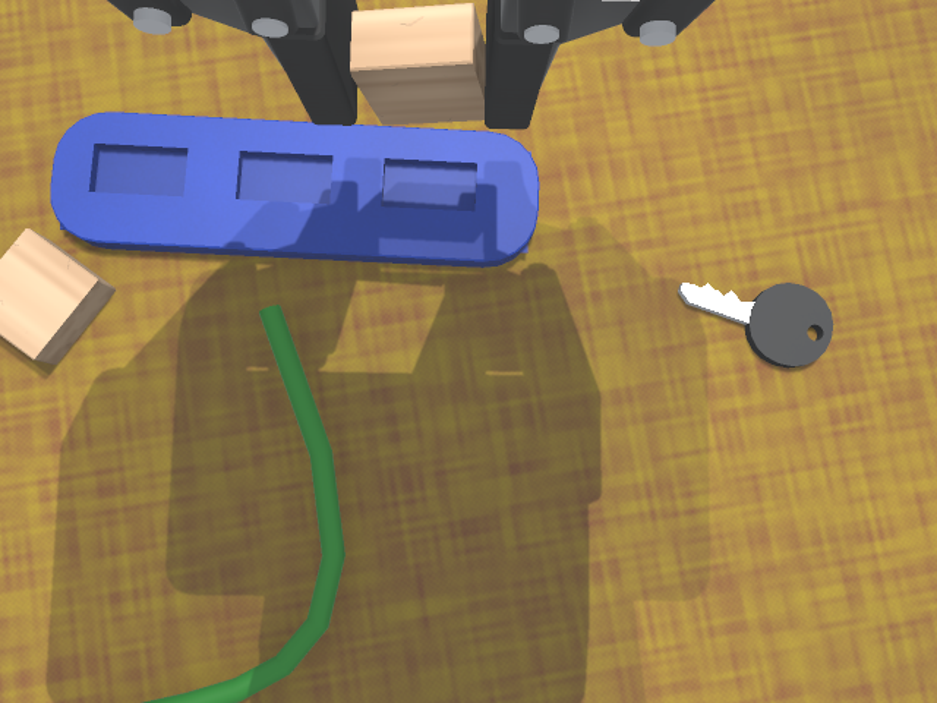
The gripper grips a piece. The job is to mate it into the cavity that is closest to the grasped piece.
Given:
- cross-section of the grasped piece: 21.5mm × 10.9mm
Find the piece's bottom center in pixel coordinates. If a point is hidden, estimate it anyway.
(436, 97)
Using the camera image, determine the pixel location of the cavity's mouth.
(429, 184)
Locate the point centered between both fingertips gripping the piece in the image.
(421, 68)
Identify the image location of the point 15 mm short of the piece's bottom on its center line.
(420, 60)
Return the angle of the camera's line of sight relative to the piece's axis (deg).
27
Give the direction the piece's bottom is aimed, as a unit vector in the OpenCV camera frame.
[0.15, 0.14, 0.98]
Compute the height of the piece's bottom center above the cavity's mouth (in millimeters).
41
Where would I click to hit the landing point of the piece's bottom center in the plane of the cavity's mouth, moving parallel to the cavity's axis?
(439, 170)
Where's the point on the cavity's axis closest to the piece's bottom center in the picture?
(424, 114)
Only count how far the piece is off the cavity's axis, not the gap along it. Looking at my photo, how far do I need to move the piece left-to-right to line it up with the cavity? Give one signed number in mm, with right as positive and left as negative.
-3 mm
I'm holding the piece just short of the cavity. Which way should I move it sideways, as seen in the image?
Left.
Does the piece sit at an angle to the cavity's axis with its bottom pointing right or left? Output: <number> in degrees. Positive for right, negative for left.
+10
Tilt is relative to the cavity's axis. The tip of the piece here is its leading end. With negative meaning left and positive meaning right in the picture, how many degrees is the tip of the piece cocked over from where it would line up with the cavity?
10°
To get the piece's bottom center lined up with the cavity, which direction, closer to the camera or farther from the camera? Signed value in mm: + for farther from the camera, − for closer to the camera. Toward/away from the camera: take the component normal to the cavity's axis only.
-3
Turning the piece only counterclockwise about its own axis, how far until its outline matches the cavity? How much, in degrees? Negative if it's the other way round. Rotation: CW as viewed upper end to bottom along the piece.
-2
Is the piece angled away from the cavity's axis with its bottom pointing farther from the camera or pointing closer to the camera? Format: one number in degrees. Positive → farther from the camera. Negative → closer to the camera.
-1
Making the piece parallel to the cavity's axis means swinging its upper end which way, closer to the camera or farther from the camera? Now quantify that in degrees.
1° closer
